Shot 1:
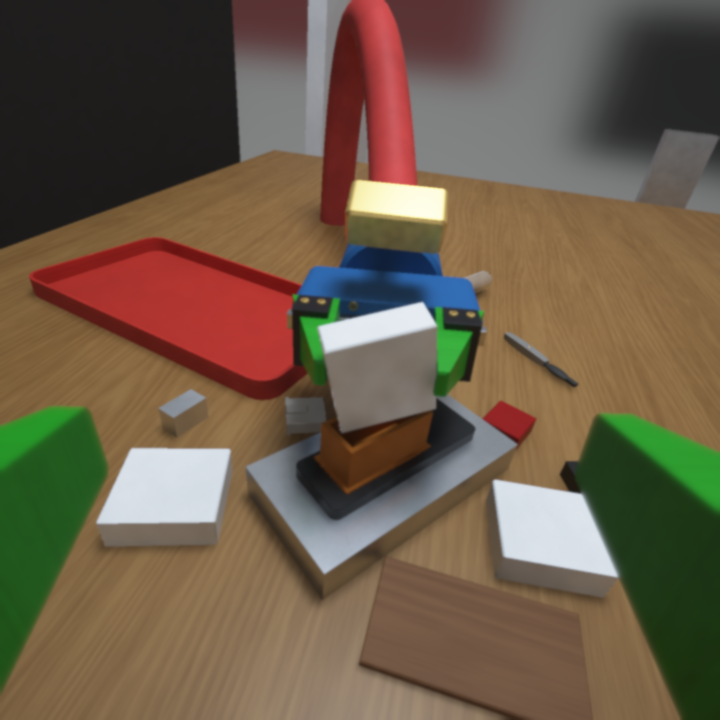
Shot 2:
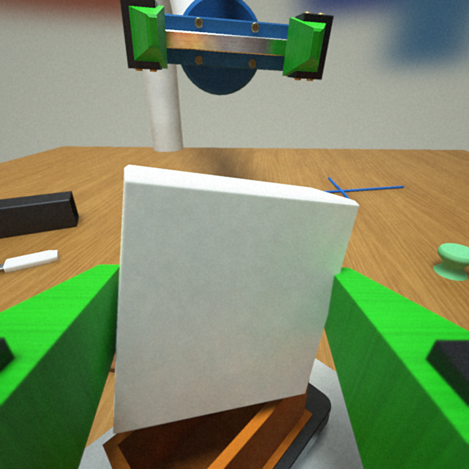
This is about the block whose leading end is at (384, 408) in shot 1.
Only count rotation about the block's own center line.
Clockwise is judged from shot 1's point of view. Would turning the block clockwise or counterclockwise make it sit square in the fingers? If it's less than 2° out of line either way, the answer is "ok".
clockwise
